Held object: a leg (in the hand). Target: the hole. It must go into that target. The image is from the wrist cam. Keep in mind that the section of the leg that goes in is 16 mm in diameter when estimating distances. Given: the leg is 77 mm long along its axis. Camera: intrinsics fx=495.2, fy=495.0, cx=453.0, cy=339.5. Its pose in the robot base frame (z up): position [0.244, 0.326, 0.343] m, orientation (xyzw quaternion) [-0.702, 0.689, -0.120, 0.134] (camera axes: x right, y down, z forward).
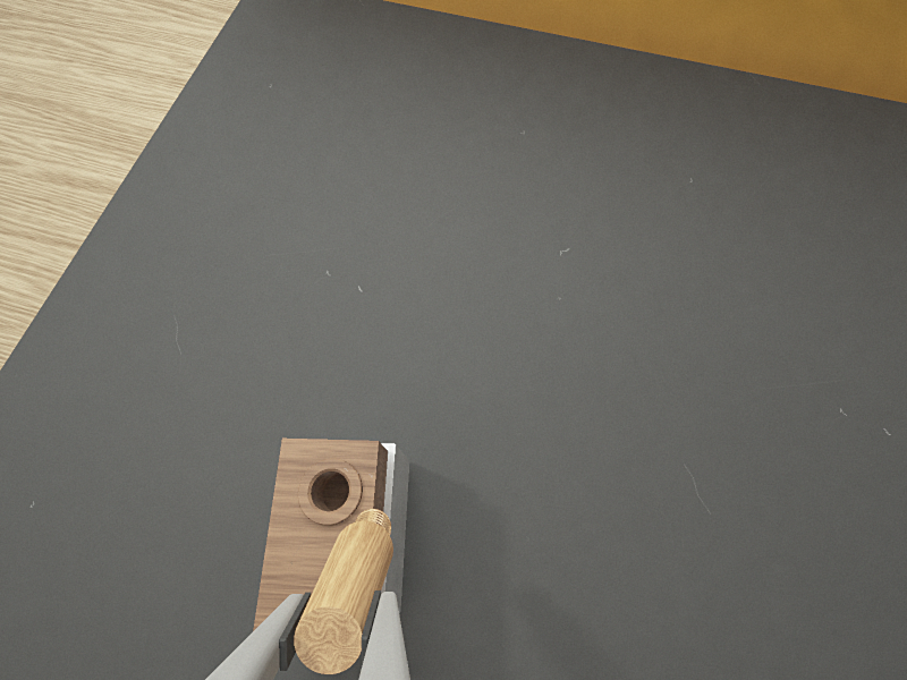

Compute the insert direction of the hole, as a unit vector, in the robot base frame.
[0.00, 0.00, -1.00]
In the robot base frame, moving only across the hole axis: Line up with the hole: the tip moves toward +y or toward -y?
+y
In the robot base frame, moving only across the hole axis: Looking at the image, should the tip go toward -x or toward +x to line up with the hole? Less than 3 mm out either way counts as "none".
+x
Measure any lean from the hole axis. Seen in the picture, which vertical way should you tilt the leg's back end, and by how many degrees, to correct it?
Up, 22°
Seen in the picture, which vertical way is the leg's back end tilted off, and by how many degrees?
Down, 22°
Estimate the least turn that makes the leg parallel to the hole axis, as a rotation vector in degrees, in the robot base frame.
[-2, 22, 0]
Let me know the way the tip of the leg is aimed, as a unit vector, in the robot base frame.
[0.37, 0.03, -0.93]
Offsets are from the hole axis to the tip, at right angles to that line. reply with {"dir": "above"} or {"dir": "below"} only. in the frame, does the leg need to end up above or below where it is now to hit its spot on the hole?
{"dir": "above"}
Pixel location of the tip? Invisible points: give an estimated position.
(373, 526)
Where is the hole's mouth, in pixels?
(329, 491)
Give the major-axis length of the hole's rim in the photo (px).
41 px
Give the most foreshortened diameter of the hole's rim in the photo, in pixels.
37 px
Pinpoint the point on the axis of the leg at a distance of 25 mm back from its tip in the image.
(362, 553)
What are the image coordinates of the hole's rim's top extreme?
(331, 471)
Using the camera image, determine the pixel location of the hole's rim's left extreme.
(310, 491)
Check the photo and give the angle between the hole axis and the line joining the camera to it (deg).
15°
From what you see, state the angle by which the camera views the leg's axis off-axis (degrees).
23°
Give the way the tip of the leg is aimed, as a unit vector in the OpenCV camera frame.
[-0.01, -0.02, 1.00]
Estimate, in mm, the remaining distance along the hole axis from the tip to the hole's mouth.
Hard to tell from nearly end-on: about 0 to 15 mm. A look from the side would help.
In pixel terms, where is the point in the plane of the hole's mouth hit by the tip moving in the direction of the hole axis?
(376, 526)
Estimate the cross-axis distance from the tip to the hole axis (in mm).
26.8 mm
